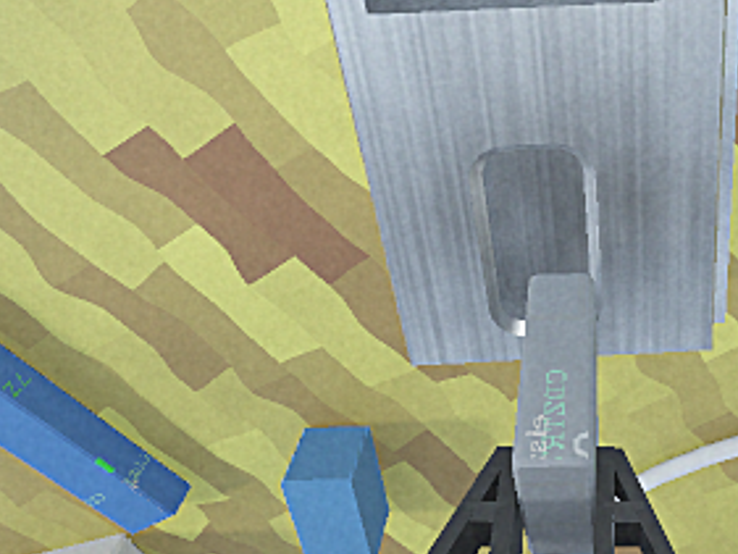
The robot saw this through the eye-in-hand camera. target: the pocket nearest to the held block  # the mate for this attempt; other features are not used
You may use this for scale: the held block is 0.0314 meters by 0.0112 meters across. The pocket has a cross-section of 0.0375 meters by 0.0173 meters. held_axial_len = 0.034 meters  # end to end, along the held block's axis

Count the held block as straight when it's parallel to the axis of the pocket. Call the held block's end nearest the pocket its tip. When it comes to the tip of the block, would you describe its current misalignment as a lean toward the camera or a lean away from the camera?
Toward

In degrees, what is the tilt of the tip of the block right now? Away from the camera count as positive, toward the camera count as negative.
-11°

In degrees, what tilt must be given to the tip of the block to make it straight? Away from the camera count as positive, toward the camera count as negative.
+11°

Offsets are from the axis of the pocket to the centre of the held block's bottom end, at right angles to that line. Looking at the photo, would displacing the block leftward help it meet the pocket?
Yes

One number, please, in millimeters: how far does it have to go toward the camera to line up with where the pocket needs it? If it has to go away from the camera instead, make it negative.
+15.7 mm

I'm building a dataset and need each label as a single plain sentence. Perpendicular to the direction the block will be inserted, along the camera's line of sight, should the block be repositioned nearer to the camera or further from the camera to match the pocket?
It should be repositioned nearer to the camera.

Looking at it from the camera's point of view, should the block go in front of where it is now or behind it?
front
